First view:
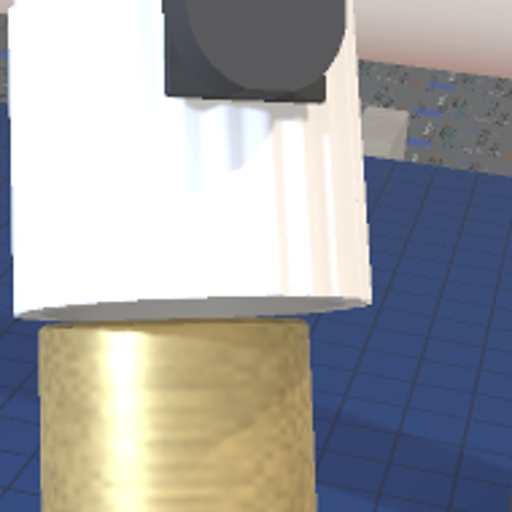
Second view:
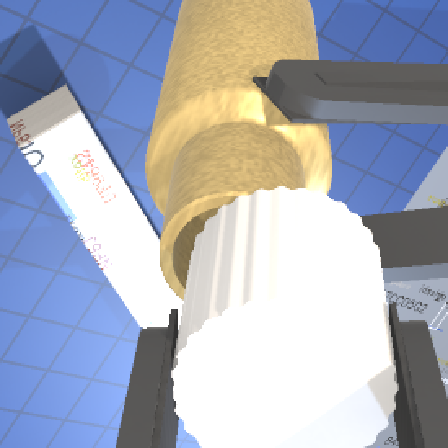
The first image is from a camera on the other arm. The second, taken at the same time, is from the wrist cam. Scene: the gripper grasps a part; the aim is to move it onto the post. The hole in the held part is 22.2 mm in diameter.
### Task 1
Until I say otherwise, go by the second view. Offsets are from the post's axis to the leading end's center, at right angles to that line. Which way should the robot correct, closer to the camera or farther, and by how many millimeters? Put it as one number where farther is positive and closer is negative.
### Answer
-1.1 mm

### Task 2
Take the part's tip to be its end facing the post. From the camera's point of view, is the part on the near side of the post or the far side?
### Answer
The far side.

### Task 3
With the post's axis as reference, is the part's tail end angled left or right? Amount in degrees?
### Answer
1.5° left

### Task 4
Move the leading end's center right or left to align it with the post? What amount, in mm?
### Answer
6.9 mm left

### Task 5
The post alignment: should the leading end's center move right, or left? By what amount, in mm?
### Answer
6.9 mm left

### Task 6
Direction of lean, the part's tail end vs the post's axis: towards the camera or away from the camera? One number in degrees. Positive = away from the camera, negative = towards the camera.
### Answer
0.1
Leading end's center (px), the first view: (192,310)
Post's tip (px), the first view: (173,323)
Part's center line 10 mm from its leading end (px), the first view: (186,174)
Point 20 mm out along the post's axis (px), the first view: (165,68)
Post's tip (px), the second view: (234,258)
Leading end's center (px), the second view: (285,269)
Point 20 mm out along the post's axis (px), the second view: (229,363)
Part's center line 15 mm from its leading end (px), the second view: (284,345)
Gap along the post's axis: 0.7 mm
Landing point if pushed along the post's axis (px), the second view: (285,265)
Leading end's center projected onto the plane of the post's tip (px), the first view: (192,319)

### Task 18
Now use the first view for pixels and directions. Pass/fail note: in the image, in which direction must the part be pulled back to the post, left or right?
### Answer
Left

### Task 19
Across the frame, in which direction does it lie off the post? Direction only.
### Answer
right
